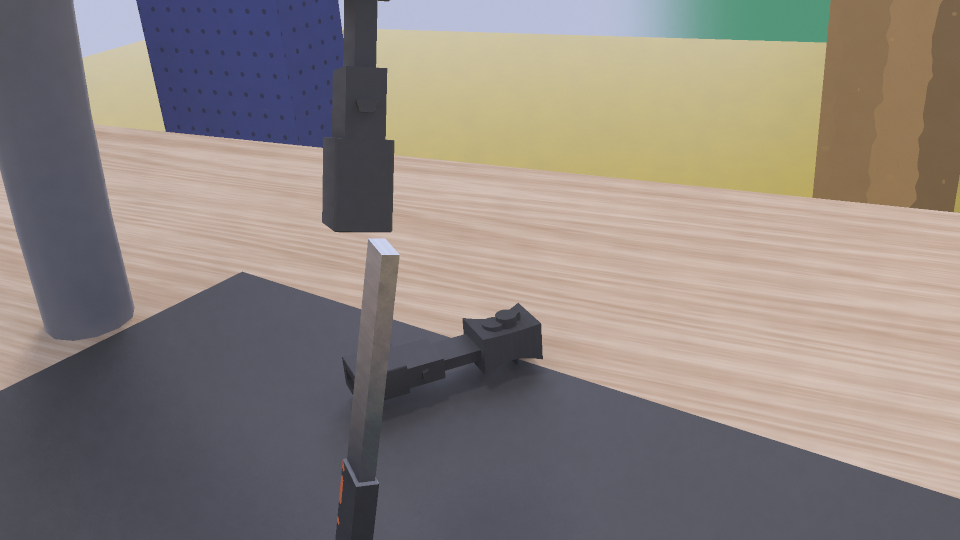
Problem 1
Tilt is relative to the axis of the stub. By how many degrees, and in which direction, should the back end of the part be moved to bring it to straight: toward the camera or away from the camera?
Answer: 13°, toward the camera
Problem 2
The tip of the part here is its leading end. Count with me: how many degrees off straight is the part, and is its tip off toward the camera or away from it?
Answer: 13 degrees, toward the camera.
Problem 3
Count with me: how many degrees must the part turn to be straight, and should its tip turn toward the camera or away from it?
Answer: 13 degrees, away from the camera.
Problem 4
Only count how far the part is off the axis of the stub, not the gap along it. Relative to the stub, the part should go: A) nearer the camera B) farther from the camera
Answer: B
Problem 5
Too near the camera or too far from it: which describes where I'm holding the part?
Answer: Too near the camera.
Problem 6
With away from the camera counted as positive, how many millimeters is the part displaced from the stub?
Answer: -9.7 mm
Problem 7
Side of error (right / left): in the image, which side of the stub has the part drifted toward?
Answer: Left
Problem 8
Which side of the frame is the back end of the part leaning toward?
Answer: Left
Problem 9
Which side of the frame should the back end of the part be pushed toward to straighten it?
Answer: Right
